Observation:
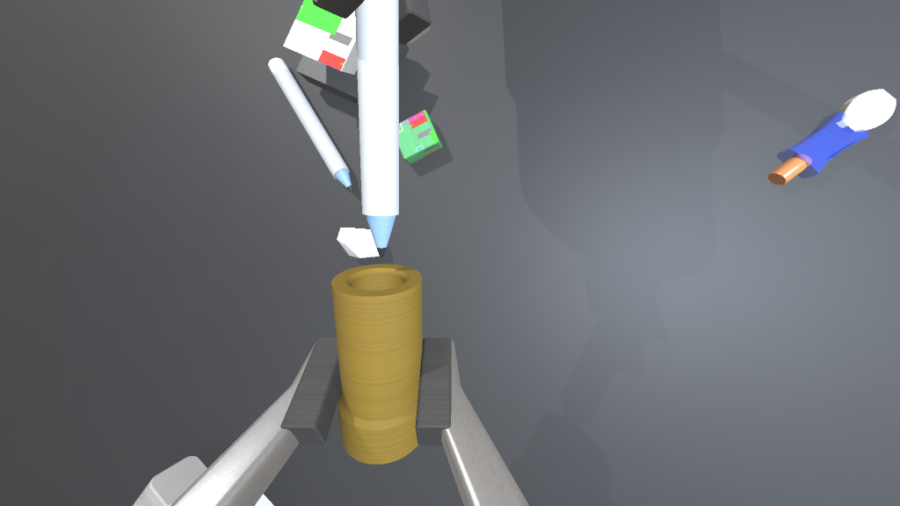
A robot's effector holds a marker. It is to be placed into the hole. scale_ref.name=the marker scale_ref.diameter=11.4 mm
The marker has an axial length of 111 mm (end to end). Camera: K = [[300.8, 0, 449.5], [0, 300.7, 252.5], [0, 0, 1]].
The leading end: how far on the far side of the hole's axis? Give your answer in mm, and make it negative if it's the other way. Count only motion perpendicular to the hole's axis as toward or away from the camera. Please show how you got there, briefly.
Leading end at x=381, y=257, hole at x=378, y=278
Gap along the axis ≈ 4.9 mm
Pushed straight in, it lands at x=382, y=271
Its miss has a component of 6.3 px away from the camera
Scale that way ≈ 1.08 px/mm
Offset = 6.3 / 1.08 = 5.8 mm
Final answer: 5.8
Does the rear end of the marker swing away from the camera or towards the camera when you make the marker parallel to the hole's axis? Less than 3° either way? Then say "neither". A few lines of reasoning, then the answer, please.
If it were straight, the marker would be seen about 73° from end-on
It's seen about 74° from end-on
Its rear end leans 74 - 73 = 1° away from the camera, so its leading end points towards the camera
Final answer: neither
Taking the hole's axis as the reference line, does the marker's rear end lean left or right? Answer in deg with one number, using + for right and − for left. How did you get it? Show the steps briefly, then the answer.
Leading end at x=381, y=257
50 mm back along its center line: x=378, y=88
If it were straight, that would be at x=374, y=87
The difference has a component of 4.0 px right
At about 3.65 px/mm, that's 4.0 / 3.65 = 1.1 mm
Its rear end leans asin(1.1 / 50) = 1° that way, so its leading end points left
Final answer: 1
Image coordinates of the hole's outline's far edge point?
x=378, y=269
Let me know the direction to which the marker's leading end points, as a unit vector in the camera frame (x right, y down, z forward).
[-0.04, 0.96, 0.26]
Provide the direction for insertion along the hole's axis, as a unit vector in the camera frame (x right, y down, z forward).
[-0.02, 0.96, 0.28]
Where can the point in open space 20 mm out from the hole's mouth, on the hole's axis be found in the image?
x=375, y=214
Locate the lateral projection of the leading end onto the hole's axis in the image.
x=377, y=263
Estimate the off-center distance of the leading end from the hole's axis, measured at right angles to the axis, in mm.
6.0 mm
